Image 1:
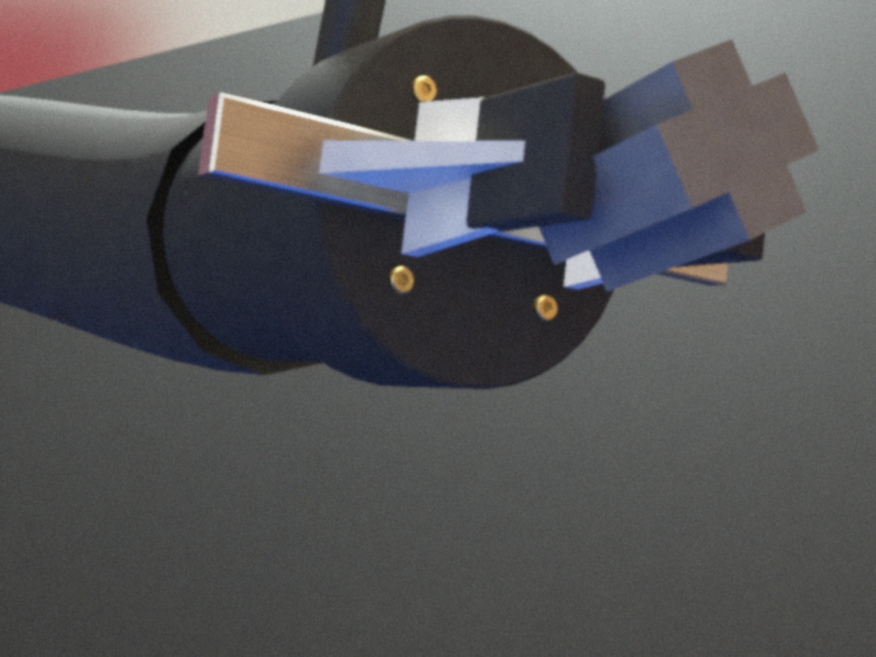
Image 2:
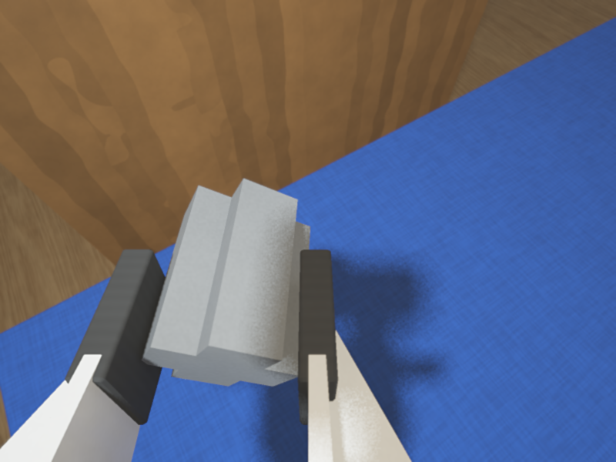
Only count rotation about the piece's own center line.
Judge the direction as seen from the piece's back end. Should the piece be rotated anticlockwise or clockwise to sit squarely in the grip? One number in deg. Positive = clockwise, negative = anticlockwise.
-29
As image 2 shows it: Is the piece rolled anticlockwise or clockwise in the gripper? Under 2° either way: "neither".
clockwise
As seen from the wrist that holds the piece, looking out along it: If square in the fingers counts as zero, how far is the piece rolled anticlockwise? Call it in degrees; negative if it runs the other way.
-29
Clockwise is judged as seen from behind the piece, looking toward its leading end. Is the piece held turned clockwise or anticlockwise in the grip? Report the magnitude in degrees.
29° clockwise
